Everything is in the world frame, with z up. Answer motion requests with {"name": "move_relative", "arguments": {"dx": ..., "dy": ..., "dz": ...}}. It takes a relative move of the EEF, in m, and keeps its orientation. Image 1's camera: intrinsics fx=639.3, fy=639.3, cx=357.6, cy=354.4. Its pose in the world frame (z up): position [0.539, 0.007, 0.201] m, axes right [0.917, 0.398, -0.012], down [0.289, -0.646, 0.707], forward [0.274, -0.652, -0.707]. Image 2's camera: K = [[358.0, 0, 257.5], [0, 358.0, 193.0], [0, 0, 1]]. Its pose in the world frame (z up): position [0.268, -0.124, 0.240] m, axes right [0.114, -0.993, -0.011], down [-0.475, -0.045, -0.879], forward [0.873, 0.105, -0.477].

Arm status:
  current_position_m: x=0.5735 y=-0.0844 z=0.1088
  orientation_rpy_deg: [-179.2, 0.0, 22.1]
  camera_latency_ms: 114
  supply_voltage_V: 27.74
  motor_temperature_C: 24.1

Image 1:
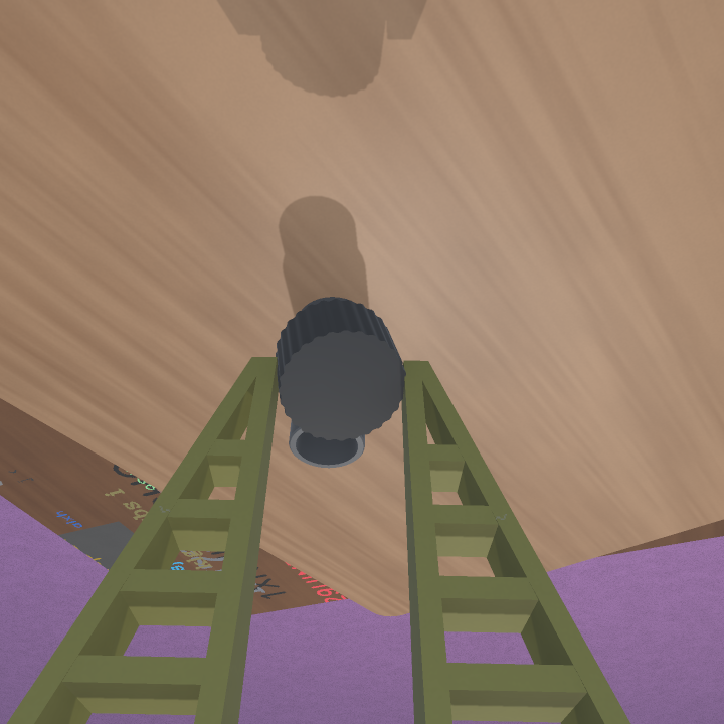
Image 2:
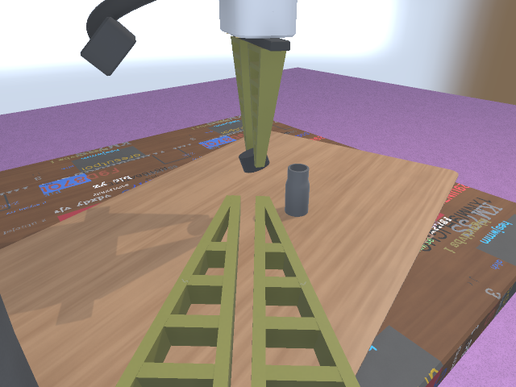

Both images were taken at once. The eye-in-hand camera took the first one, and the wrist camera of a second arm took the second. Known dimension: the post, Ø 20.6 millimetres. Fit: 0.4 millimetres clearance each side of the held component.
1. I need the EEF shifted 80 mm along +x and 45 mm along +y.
{"name": "move_relative", "arguments": {"dx": 0.0800, "dy": 0.0450, "dz": 0.0000}}
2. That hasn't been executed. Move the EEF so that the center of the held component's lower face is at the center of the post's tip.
{"name": "move_relative", "arguments": {"dx": 0.0132, "dy": -0.0388, "dz": -0.0052}}
